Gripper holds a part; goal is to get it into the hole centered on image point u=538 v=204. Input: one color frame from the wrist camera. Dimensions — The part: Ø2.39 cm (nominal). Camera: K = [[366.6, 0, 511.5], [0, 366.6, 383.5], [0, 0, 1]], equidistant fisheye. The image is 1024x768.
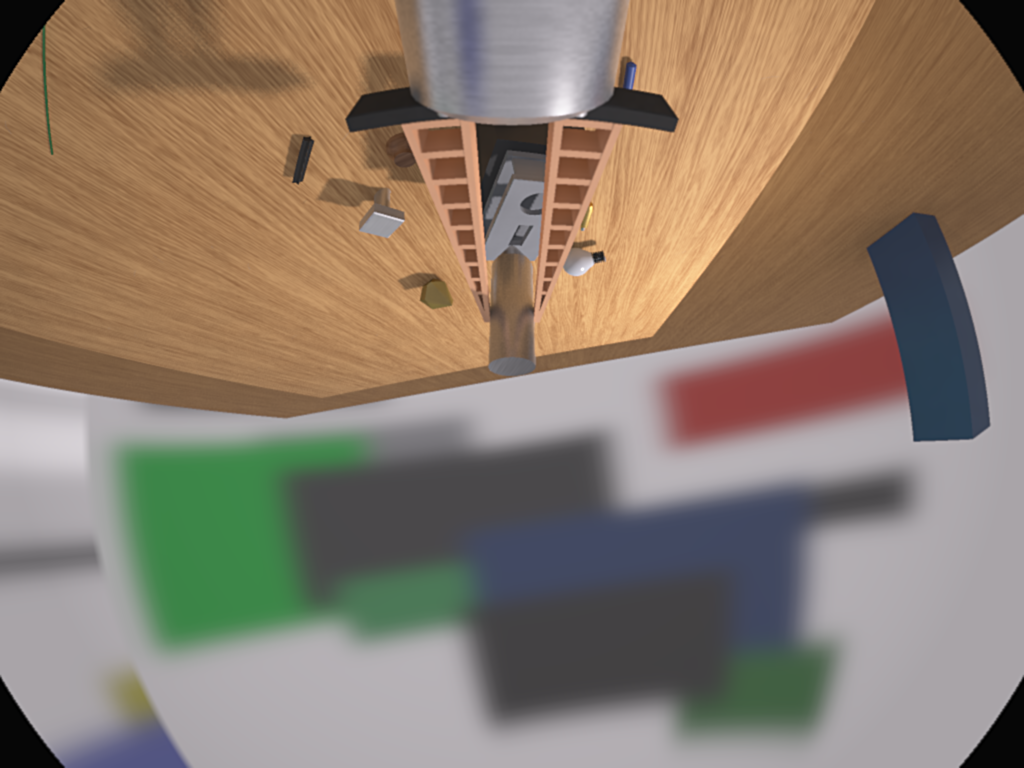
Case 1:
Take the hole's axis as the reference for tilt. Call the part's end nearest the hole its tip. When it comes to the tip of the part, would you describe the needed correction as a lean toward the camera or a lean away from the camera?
Toward
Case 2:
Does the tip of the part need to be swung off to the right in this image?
No.
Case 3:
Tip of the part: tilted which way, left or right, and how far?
6.7° to the right
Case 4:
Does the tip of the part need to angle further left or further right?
Further left
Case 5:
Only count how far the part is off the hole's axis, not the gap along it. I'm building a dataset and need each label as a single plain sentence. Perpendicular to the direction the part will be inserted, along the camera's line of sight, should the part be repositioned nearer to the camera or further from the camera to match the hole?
It should be repositioned further from the camera.
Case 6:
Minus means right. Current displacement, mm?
22.2 mm
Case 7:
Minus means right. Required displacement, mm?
-22.2 mm
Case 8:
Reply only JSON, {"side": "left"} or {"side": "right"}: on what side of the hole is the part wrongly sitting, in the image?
{"side": "left"}
